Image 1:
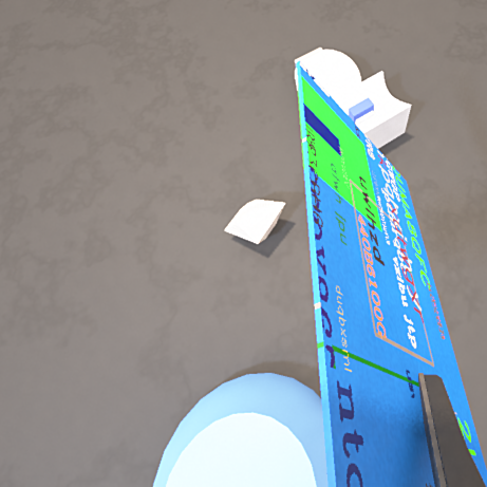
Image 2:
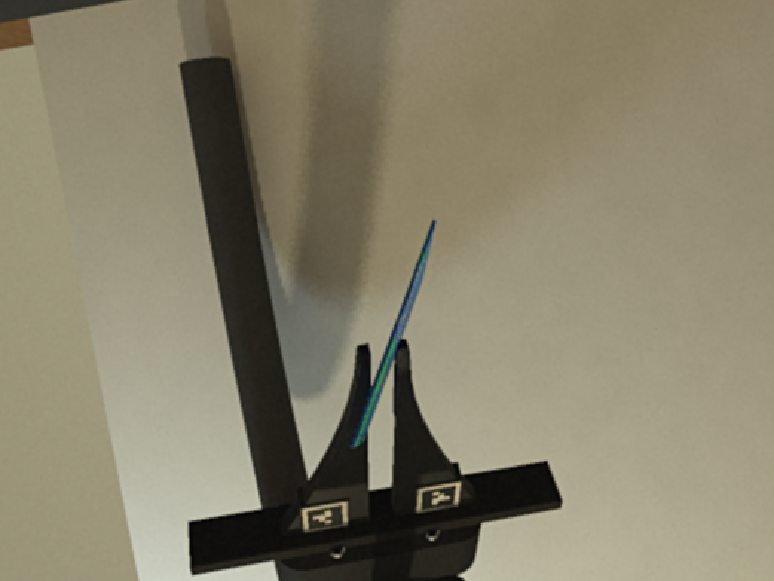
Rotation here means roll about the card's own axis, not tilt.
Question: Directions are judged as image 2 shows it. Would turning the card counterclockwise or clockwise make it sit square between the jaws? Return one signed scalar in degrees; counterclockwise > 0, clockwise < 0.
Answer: 28
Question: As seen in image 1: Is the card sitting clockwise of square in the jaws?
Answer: No
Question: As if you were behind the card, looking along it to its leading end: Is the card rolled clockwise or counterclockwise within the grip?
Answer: Counterclockwise
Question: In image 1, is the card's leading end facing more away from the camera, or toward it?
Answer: Away
